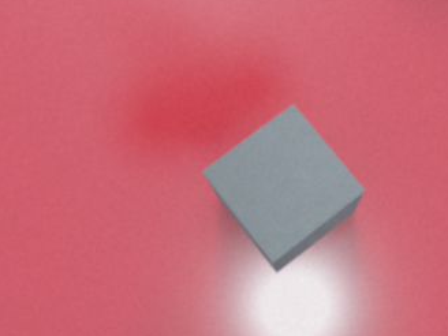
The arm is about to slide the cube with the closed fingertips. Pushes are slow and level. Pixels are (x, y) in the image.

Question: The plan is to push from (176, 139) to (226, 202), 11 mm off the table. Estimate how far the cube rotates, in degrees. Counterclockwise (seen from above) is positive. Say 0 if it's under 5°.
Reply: 27

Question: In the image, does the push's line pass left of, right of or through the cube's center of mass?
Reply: Left of it

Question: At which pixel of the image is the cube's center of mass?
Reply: (284, 193)
